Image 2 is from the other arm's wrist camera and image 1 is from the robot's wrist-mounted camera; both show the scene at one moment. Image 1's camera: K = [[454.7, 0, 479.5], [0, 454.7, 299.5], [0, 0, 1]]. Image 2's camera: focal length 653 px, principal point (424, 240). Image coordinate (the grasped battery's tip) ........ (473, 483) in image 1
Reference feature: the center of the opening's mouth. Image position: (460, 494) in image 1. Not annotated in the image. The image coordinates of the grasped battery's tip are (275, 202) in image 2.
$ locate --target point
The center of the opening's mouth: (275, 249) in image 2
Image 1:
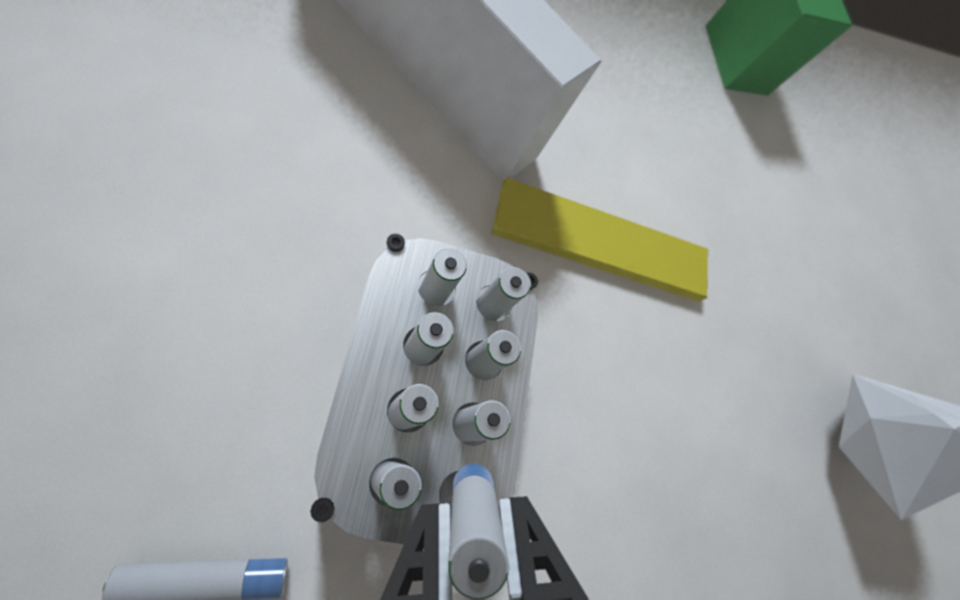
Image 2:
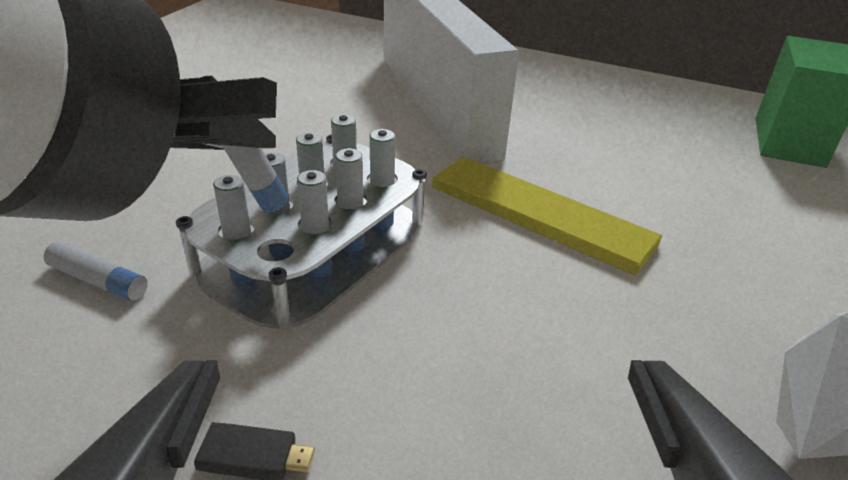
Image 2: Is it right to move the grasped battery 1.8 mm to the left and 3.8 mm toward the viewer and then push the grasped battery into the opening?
No. Tilt the grasped battery's rear end 19.4 degrees to the right and 2.4 degrees away from the viewer, pivoting on its tip. Then make that move, and slide it straight in.
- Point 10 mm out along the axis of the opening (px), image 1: (469, 497)
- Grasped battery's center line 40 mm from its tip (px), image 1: (478, 557)
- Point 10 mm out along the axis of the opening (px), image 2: (272, 227)
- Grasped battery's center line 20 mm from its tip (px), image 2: (248, 158)
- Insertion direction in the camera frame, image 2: [-0.04, 0.79, 0.61]
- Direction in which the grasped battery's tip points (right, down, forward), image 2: [0.28, 0.68, 0.67]
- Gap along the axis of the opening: 17.9 mm
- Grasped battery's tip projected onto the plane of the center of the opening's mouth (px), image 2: (279, 243)
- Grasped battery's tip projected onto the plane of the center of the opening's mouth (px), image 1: (457, 479)

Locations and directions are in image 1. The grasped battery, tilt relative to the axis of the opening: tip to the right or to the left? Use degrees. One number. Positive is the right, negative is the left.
13.5

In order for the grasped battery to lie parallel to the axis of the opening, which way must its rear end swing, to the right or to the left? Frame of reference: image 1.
Right
